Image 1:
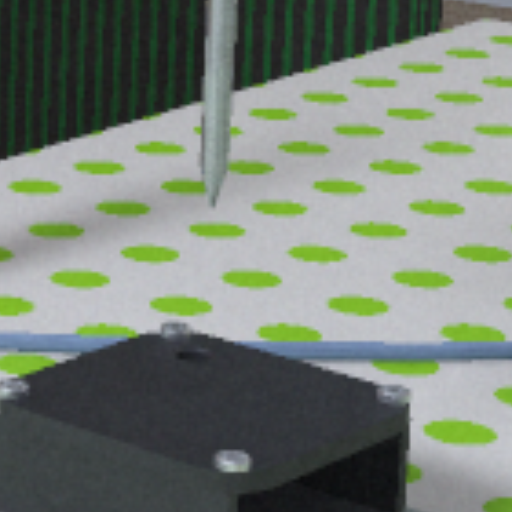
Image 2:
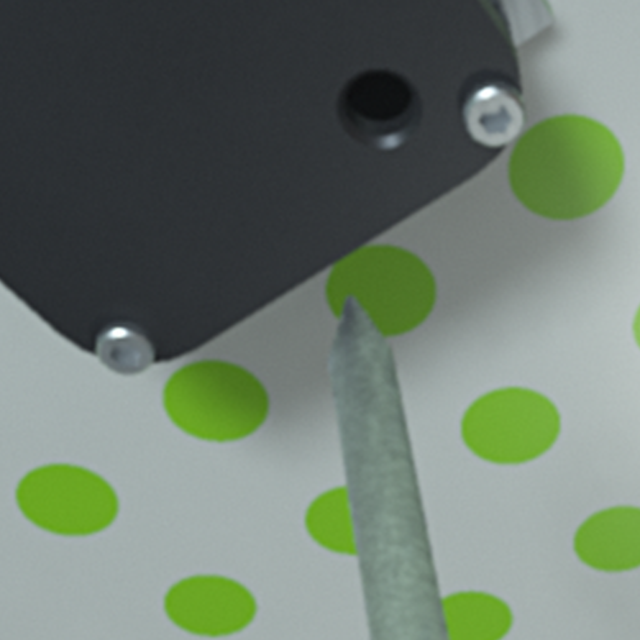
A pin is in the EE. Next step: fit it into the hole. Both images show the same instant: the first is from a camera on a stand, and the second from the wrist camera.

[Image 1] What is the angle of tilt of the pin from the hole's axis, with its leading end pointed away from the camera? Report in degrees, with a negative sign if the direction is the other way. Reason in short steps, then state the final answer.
If it were straight, the pin would be seen about 74° from end-on
It's seen about 81° from end-on
Its back end leans 81 - 74 = 7° further from the camera, so its leading end points nearer to the camera
So: -7
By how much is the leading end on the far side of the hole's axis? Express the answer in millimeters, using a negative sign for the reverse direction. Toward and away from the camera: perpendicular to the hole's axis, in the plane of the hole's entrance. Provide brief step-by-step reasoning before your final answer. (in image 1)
Image 1: leading end at (212,207), hole at (193,354)
Image 2: leading end at (350,299), hole at (379,109)
Let g be the gap along the axis, d the offset away from image 1's camera, and s the offset to the right in image 1
s ≈ 2.4 mm
In image 1 it looks 30.7 mm out along the axis: 0.95 g + 0.32 d = 30.7
In image 2 it looks -3.3 mm across the axis (right is positive): 0.95 d - 0.33 s = -3.3
Solving: g = 33.2 mm, d = -2.6 mm
So: -2.6
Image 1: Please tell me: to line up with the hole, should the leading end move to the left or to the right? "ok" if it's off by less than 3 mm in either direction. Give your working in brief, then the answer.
Leading end at (212,207), hole at (193,354)
Gap along the axis ≈ 33.4 mm
Pushed straight in, it lands at (205,358)
Its miss has a component of 11.8 px to the right
Scale that way ≈ 4.82 px/mm
Offset = 11.8 / 4.82 = 2.4 mm
So: ok
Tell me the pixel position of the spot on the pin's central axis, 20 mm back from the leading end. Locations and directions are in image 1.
(216,113)
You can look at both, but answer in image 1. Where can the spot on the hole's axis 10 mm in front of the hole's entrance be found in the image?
(195,309)
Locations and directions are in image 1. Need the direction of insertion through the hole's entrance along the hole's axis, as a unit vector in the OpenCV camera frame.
[0.00, 0.98, 0.22]
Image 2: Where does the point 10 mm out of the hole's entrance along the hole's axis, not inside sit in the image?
(381,156)
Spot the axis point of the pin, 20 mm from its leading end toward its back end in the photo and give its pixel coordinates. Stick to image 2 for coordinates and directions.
(375,442)
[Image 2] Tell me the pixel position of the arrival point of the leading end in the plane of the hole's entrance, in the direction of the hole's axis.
(350,121)
